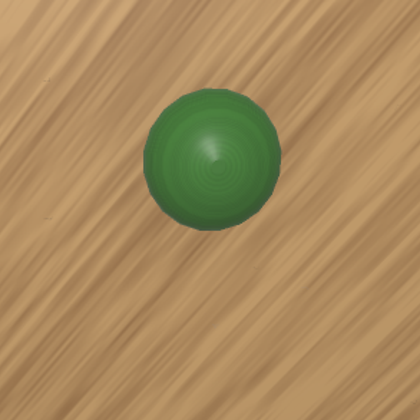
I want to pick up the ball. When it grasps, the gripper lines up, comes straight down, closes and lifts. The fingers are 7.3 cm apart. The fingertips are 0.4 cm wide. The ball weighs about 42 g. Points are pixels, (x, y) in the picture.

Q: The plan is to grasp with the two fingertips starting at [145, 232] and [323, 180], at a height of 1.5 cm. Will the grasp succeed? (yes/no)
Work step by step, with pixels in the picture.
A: Way in: clear.
The fingers overlap it by 2.8 cm from their tips.
They only catch its edge, so the first finger pushes it aside.
Answer: no
